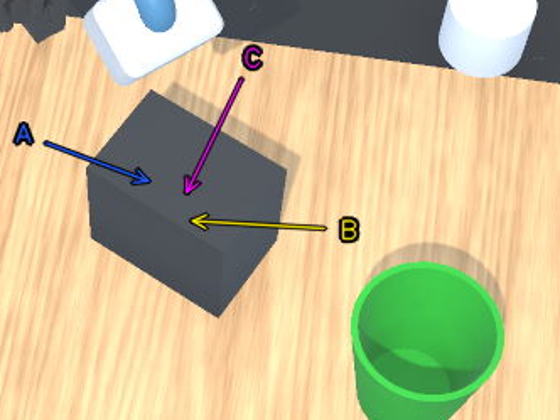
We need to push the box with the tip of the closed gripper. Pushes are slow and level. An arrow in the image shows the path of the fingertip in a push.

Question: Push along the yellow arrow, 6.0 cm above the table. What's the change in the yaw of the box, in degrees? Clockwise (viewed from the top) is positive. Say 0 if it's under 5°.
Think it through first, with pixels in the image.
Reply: The push goes from [324, 228] to [192, 220].
In the image, it goes mostly left.
The center of mass is at [185, 205]. Projected to the push's height, it's at [185, 186].
The push's line passes below the center of mass.
Pushing left, below the center of mass, turns it clockwise.
Answer: 23
